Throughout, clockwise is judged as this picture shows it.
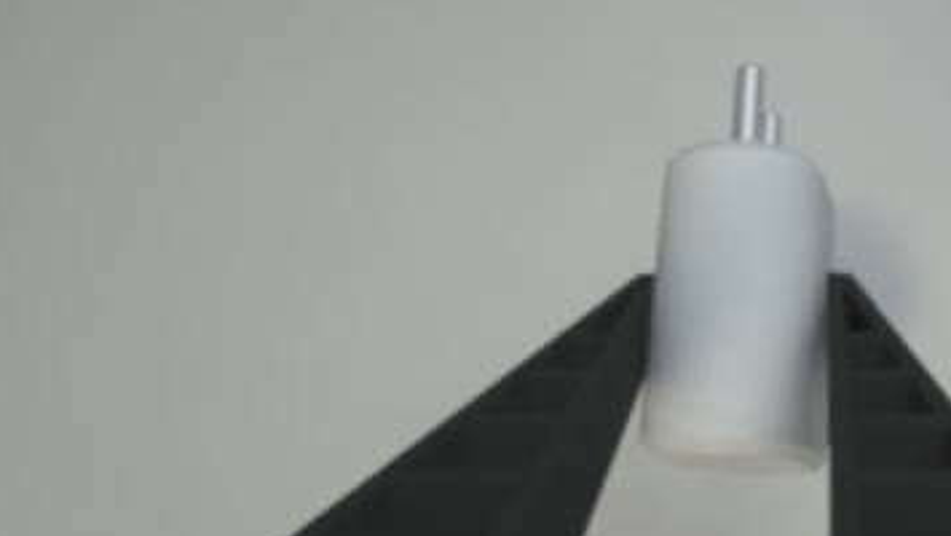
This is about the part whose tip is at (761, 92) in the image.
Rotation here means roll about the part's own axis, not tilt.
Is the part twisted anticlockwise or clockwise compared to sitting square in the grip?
anticlockwise
